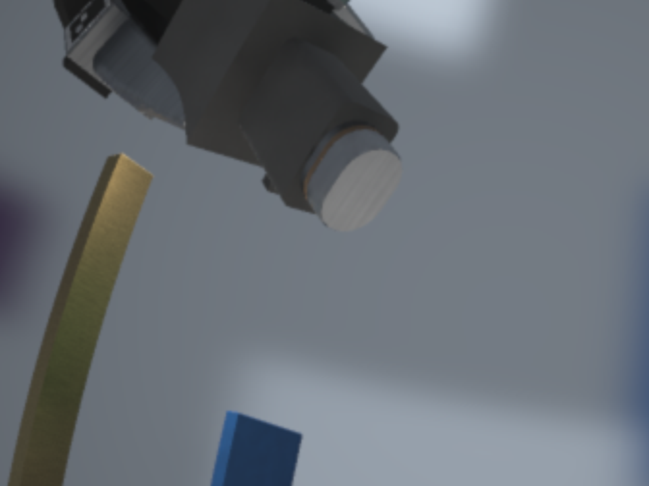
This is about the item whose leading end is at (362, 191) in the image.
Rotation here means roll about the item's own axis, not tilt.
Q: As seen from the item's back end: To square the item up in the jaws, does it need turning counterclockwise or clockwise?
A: Counterclockwise
